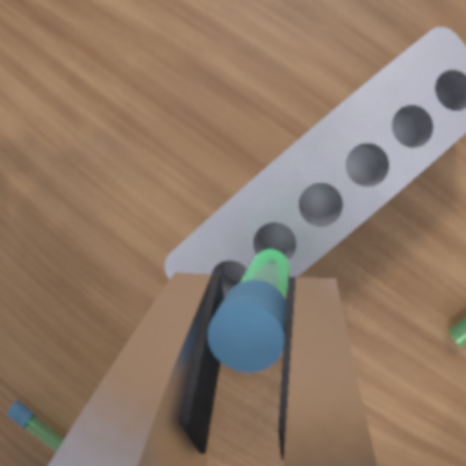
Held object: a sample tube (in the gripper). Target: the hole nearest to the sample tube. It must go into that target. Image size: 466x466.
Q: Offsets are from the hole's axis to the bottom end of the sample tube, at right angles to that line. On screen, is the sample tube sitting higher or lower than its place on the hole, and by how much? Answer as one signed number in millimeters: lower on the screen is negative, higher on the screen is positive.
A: -3 mm
